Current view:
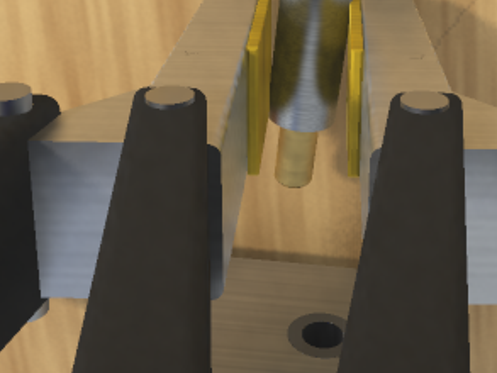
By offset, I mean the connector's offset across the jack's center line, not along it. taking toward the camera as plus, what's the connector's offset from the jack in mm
-13.0 mm

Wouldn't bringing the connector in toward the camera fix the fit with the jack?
Yes

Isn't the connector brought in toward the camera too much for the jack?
No

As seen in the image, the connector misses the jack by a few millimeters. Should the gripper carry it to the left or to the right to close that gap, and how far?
To the right, 6.2 mm

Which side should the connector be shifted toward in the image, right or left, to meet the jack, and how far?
Right, 6.2 mm

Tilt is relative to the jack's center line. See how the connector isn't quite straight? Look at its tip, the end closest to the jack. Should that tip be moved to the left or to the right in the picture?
Right

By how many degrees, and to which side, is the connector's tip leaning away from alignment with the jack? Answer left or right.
3 degrees, left

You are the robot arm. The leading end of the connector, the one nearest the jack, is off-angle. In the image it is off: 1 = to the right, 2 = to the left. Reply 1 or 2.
2

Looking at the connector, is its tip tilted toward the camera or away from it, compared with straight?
away

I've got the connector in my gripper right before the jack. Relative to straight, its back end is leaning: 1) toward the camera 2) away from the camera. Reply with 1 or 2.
1
